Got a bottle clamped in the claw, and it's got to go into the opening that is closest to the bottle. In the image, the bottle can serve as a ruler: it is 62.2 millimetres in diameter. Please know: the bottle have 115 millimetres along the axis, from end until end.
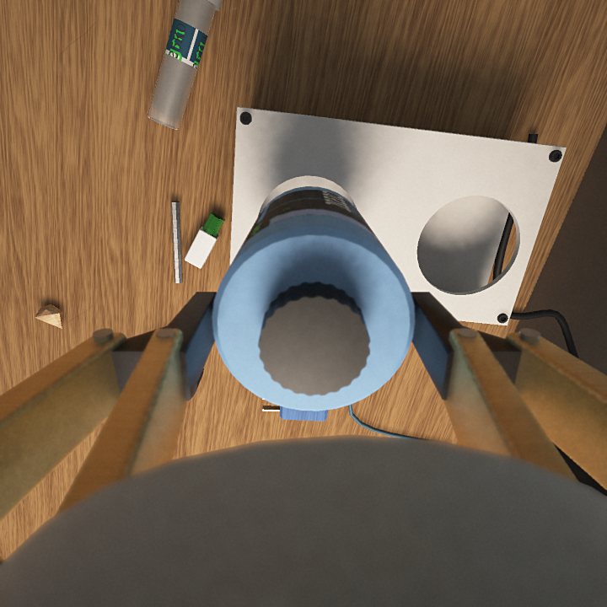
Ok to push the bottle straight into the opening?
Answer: Yes. It's lined up and straight, so guide it straight in.
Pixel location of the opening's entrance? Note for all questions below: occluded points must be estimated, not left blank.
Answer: (308, 229)
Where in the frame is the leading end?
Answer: (309, 246)
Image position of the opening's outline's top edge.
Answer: (308, 175)
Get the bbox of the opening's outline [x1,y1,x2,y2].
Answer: [256, 175, 360, 278]
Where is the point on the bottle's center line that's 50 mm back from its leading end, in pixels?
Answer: (311, 275)
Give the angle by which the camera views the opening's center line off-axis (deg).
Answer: 12.4°
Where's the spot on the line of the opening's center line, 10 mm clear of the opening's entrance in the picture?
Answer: (308, 233)
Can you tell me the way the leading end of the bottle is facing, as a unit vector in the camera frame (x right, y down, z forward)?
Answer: [0.00, -0.38, 0.93]
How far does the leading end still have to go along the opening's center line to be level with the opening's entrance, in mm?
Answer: Can't tell exactly from nearly end-on: roughly 35 to 62 mm. A look from the side would settle it.
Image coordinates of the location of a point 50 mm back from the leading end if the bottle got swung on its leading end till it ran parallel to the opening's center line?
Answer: (311, 276)
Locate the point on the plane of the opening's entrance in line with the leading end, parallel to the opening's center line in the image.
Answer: (308, 229)
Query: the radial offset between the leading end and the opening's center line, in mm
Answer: 0.3 mm
